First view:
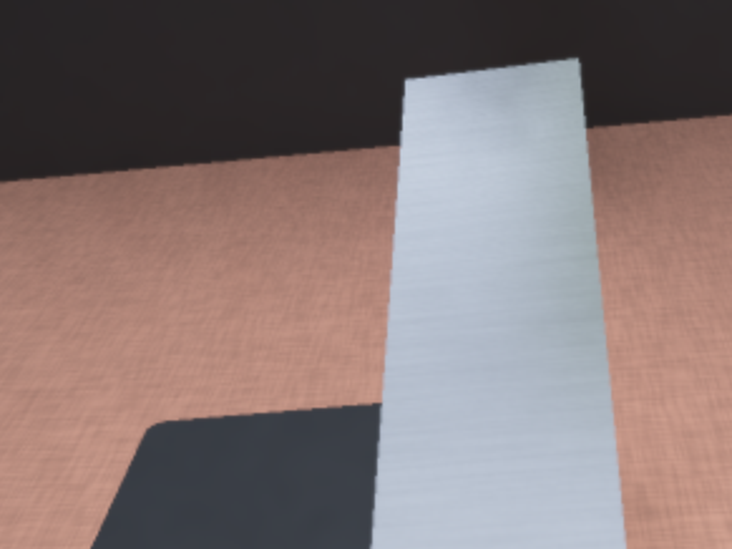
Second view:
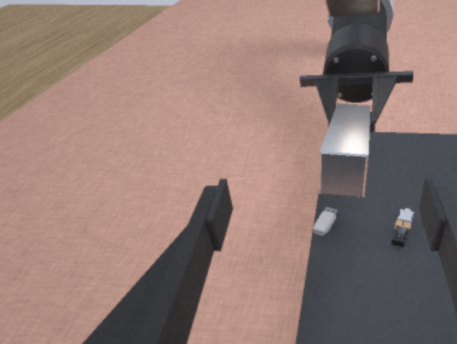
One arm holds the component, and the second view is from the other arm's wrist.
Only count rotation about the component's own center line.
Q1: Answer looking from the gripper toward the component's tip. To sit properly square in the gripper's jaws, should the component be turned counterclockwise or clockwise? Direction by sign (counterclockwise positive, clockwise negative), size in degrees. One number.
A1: -6

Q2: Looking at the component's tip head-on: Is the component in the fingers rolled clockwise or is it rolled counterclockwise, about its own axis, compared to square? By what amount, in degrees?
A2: 6 deg clockwise
